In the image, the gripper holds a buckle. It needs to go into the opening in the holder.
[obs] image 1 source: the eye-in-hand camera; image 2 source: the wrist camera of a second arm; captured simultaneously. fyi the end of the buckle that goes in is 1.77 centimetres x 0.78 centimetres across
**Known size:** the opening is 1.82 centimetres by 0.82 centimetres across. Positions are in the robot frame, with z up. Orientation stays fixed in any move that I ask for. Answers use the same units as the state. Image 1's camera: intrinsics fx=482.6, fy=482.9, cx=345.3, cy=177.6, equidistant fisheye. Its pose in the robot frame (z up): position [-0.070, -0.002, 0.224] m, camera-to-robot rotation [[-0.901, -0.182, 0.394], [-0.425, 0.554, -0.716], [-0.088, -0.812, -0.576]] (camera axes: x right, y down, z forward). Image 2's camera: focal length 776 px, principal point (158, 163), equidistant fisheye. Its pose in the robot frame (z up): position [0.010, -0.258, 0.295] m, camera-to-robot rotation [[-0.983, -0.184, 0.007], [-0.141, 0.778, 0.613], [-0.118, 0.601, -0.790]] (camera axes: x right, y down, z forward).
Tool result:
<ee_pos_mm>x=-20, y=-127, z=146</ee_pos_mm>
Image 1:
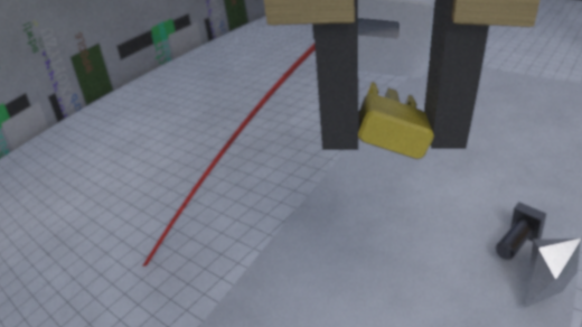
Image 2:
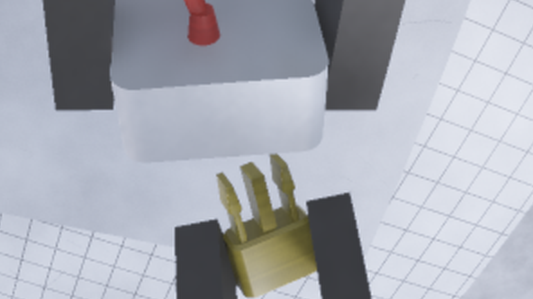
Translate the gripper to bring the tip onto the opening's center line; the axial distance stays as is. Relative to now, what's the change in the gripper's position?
x=7, y=4, z=11
